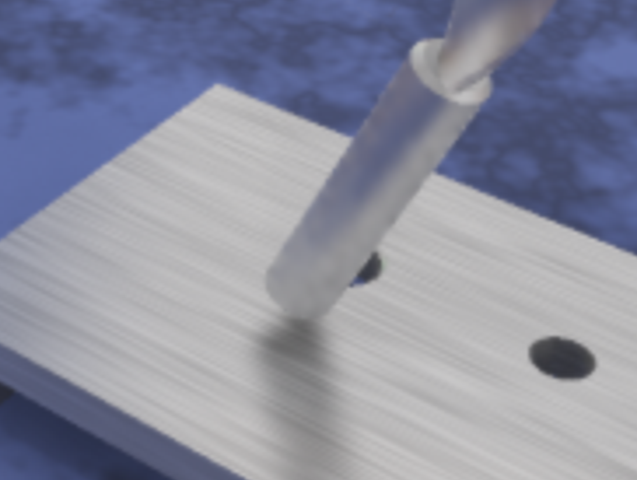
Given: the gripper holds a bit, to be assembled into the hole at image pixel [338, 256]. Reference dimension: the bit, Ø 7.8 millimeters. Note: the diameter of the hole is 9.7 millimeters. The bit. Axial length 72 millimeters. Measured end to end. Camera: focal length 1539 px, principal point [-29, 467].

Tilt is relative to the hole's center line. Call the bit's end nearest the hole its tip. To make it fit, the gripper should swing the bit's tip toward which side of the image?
Right

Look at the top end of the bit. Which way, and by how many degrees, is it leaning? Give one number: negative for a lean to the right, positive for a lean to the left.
-18°

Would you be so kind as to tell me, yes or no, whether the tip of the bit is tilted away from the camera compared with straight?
Yes

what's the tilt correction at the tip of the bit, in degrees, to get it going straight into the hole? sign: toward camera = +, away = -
+7°

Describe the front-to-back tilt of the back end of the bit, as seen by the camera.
Leaning toward the camera

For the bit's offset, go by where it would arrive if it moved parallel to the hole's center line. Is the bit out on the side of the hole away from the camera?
No

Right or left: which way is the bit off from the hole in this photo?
It's off to the left.

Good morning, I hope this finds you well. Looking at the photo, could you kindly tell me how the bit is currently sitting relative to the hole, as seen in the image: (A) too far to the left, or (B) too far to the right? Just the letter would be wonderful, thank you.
A
